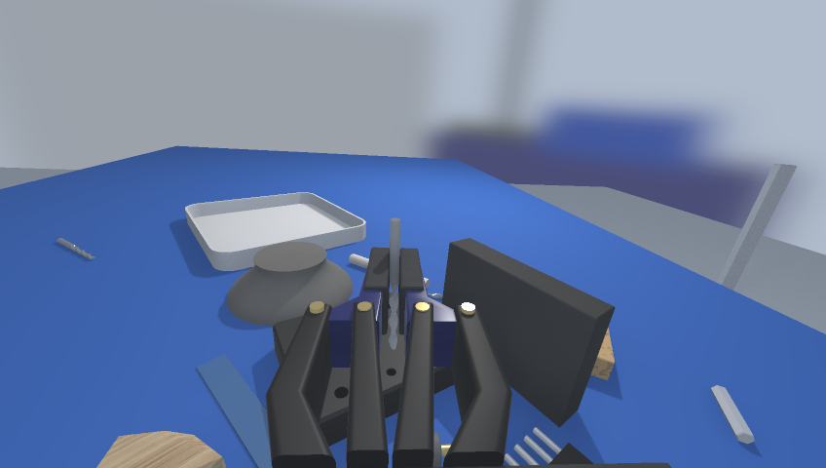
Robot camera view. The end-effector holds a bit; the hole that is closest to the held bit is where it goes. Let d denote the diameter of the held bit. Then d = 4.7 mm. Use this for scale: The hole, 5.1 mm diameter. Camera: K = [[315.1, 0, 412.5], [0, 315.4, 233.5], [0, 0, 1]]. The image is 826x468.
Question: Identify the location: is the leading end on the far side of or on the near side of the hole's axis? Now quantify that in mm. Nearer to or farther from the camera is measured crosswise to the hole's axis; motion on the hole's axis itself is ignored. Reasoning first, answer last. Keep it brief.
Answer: Leading end at x=392, y=346, hole at x=391, y=371
Gap along the axis ≈ 18.8 mm
Pushed straight in, it lands at x=390, y=374
Its miss has a component of 2.5 px to the near side
Scale that way ≈ 1.42 px/mm
Offset = 2.5 / 1.42 = 1.8 mm
Final answer: 1.8 mm to the near side
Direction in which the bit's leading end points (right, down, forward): [-0.04, 0.93, 0.37]
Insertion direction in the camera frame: [-0.08, 0.93, 0.36]
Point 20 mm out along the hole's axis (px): x=393, y=342
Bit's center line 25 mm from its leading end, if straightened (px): x=395, y=306
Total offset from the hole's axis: 1.8 mm
